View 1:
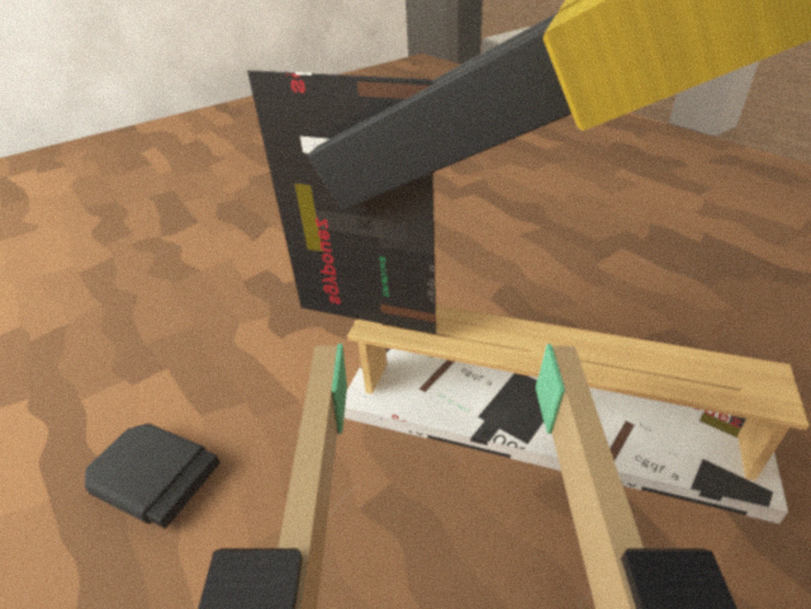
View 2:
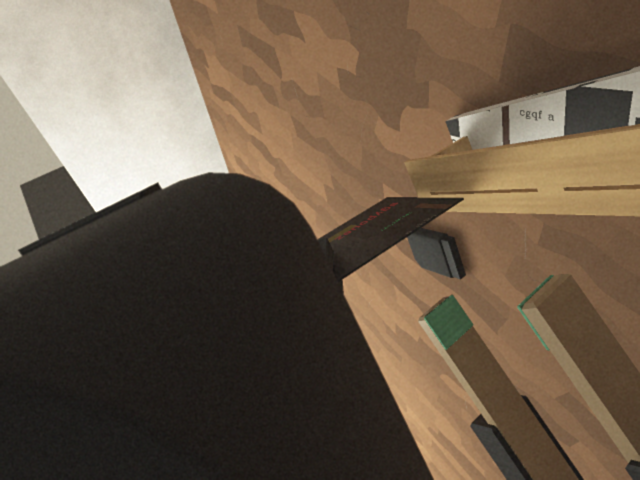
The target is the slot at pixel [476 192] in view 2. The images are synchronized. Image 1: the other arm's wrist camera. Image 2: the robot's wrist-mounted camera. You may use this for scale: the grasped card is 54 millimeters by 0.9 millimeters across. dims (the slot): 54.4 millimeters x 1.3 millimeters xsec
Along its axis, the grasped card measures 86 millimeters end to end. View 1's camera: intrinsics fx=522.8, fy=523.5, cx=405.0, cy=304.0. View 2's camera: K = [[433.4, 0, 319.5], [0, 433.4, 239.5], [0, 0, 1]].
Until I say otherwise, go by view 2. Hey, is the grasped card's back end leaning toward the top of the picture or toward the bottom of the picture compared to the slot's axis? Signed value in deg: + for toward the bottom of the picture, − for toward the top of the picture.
0
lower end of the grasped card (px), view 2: (421, 197)
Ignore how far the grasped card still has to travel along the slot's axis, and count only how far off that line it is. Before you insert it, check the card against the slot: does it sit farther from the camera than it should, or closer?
Farther
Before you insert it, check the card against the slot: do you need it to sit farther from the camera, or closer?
Closer
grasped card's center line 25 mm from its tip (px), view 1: (358, 264)
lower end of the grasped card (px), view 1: (366, 320)
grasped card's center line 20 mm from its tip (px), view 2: (387, 219)
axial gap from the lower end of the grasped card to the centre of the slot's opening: 1.6 mm
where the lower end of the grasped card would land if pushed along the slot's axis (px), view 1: (366, 323)
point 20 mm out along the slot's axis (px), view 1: (453, 292)
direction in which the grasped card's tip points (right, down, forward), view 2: [0.81, -0.49, 0.32]
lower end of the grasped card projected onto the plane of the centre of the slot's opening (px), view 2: (423, 196)
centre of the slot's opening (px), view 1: (453, 337)
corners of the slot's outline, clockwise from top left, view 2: (431, 192), (534, 188), (535, 192), (432, 194)
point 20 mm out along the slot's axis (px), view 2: (438, 217)
